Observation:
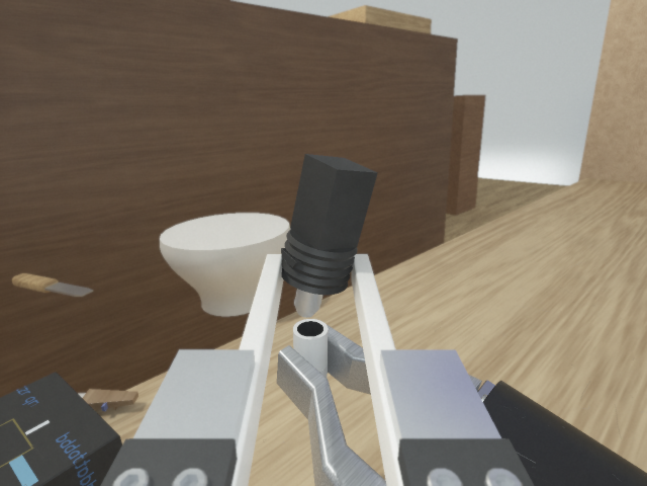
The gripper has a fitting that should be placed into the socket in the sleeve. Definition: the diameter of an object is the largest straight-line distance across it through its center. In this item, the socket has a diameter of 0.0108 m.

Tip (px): x=305, y=312
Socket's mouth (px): x=310, y=328
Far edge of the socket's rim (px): x=310, y=321
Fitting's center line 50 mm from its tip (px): x=336, y=183
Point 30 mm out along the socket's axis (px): x=309, y=261
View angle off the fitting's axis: 58°
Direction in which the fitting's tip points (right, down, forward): [-0.21, 0.90, 0.38]
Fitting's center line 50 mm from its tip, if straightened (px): x=303, y=179
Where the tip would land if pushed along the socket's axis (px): x=305, y=340

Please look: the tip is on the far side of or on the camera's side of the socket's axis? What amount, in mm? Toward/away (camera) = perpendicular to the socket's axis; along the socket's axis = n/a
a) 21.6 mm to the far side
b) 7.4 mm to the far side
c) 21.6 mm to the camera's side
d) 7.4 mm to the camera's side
d

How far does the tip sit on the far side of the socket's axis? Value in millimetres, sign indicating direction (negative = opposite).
-7.4
